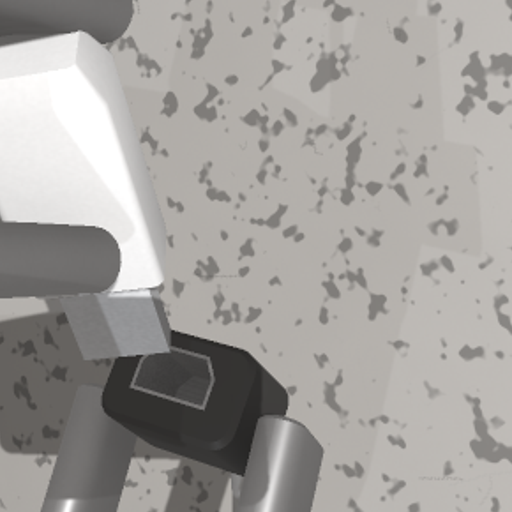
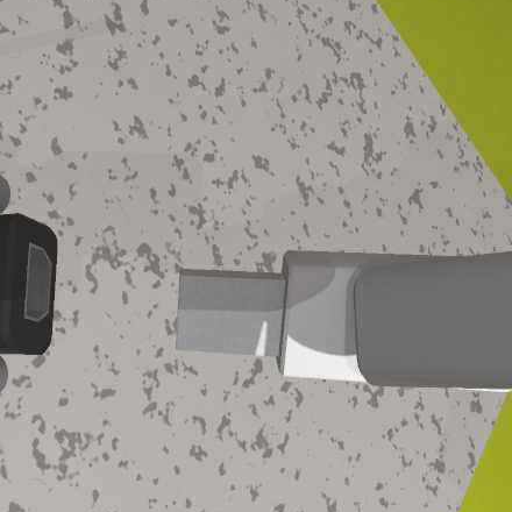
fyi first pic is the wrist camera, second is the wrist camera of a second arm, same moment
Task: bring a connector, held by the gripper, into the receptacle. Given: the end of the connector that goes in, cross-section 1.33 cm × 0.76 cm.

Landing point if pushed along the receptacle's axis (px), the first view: [197, 394]
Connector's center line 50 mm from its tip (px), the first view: [38, 91]
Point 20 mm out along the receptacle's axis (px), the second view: [132, 280]
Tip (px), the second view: [178, 306]
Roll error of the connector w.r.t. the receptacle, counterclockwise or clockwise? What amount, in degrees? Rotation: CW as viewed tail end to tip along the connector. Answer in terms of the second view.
Counterclockwise, 26°
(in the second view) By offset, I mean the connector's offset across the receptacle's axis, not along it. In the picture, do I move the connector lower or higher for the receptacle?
Move it higher in the picture.
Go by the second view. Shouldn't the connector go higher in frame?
Yes
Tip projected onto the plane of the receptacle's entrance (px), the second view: [30, 308]
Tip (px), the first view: [128, 337]
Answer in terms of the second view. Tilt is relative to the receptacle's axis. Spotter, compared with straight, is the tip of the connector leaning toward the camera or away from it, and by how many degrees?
Toward the camera, 20°
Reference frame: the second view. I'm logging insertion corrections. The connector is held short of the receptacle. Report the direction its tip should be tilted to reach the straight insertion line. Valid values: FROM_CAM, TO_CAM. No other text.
FROM_CAM
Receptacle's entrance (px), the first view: [175, 374]
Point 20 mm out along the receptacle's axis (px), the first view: [129, 336]
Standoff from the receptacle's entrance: 29.9 mm
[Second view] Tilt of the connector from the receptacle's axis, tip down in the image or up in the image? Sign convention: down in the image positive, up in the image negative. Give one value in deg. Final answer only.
-4
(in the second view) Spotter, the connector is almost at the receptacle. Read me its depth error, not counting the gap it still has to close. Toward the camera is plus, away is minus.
+3.3 mm
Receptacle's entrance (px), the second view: [38, 284]
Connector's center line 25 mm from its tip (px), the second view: [333, 314]
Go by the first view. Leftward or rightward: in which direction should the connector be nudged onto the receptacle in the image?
Leftward
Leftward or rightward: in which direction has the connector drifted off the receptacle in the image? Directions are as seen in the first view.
Rightward
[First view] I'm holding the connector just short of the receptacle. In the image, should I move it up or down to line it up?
up
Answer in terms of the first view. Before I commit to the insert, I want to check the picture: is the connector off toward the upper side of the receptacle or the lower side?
It's off toward the lower side in the picture.
